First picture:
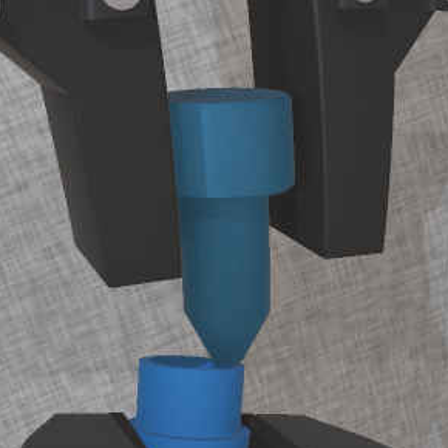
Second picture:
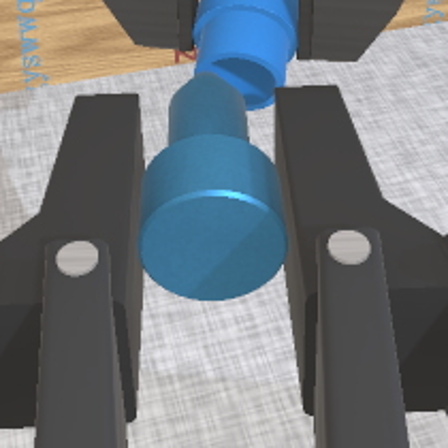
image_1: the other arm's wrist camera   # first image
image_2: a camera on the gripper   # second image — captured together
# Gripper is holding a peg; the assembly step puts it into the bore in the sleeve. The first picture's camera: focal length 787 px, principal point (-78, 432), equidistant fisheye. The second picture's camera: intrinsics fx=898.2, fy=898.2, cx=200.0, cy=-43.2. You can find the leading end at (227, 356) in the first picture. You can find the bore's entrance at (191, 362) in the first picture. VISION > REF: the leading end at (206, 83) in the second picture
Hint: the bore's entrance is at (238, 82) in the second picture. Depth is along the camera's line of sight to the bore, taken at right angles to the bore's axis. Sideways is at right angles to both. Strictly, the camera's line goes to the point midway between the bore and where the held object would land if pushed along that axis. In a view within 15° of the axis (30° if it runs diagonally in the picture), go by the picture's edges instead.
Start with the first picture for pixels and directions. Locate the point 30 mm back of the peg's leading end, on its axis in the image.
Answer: (219, 146)
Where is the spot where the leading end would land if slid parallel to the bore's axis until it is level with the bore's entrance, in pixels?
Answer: (227, 363)
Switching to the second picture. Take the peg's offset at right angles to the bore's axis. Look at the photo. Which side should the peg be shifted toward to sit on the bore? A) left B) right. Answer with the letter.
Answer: B
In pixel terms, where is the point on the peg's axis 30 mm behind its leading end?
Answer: (211, 213)
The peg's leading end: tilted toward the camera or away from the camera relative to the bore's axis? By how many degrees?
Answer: away, 17.0°
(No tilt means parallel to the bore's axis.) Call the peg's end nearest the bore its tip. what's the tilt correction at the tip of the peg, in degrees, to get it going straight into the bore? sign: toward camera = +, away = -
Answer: +17.0°
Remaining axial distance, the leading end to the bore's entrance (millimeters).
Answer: 1 mm
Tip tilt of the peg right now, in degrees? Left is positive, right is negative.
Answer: +7.7°
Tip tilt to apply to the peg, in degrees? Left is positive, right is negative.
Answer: -7.7°
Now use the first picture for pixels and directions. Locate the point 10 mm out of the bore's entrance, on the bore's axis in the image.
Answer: (194, 291)
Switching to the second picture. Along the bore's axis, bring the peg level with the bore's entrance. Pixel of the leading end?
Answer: (206, 78)
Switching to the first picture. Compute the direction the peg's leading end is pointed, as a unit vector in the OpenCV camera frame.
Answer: [0.17, 0.87, 0.47]
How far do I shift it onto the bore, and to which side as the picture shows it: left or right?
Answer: 5 mm to the left
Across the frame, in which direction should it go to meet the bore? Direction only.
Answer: left
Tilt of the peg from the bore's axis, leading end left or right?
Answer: right
